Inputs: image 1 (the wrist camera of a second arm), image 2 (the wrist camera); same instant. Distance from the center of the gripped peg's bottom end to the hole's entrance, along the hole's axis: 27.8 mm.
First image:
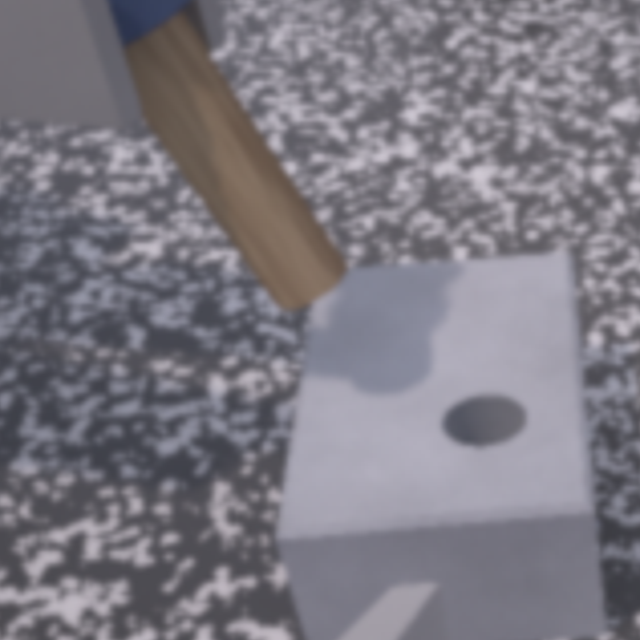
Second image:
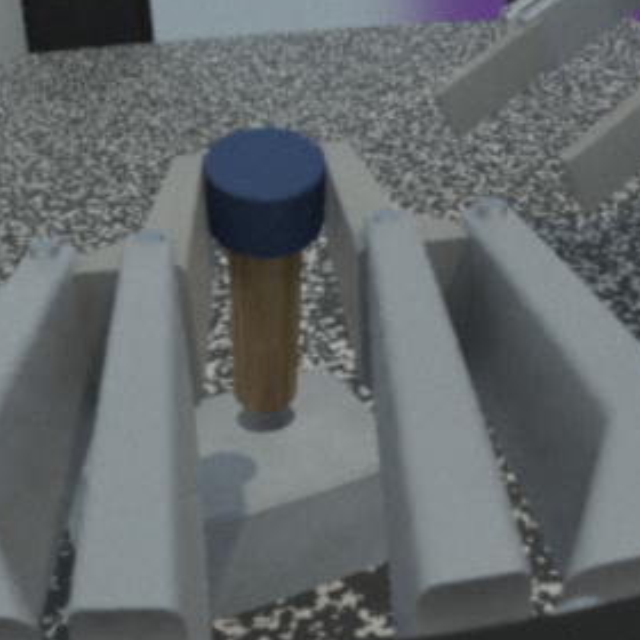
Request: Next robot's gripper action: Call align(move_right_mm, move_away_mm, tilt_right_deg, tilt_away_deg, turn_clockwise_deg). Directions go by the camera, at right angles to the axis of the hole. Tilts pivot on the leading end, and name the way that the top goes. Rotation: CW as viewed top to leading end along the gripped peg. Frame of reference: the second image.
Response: align(-0.5, 30.6, -4, 21, 0)
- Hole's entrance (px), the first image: x=484, y=420
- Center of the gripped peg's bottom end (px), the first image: x=311, y=284
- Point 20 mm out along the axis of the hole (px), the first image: x=471, y=336
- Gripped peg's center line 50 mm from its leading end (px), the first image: x=146, y=42
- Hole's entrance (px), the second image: x=265, y=416
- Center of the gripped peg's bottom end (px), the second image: x=264, y=388
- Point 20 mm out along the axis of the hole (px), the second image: x=260, y=357
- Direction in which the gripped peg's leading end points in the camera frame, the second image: [0.02, 0.81, 0.58]
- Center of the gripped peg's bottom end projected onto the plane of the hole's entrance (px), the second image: x=273, y=478
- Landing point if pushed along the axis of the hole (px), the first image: x=340, y=402
